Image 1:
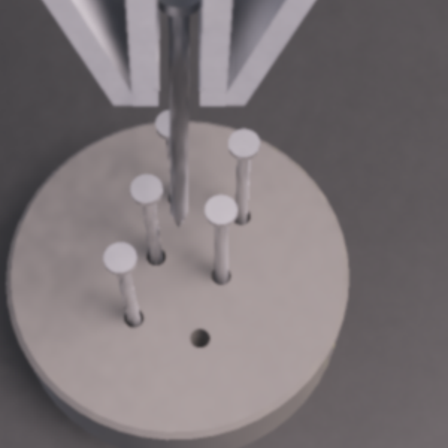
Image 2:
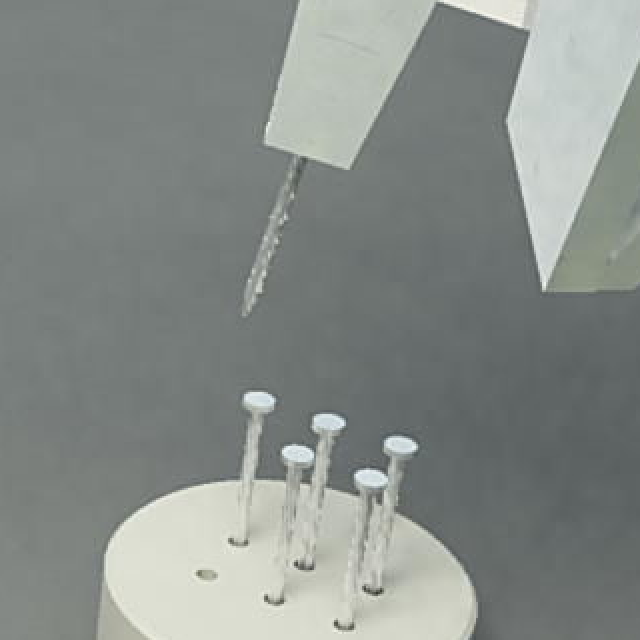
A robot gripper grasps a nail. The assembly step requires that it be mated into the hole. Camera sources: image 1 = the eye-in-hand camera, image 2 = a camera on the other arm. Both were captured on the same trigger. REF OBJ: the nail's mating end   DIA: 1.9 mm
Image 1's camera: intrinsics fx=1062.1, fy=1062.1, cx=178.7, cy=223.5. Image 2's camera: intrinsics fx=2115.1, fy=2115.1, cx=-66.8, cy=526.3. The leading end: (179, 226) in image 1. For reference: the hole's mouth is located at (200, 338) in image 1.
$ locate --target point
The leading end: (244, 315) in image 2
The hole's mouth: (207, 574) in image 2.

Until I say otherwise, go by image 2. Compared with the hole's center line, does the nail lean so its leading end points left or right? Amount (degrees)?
left, 10°

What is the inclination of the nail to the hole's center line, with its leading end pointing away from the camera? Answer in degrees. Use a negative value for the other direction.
3

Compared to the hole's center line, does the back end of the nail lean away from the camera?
no

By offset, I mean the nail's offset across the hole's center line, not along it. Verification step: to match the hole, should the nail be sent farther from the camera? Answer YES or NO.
NO

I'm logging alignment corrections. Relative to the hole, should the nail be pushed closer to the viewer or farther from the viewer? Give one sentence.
It should be pushed closer to the viewer.
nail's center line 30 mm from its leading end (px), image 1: (179, 28)
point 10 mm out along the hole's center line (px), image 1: (198, 314)
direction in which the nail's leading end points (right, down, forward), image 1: [0.00, 0.57, 0.82]
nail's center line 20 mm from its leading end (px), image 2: (293, 177)
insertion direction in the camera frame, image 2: [-0.04, 0.84, 0.55]
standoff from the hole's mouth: 39 mm
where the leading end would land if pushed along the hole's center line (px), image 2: (208, 568)
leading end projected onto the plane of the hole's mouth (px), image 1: (189, 338)
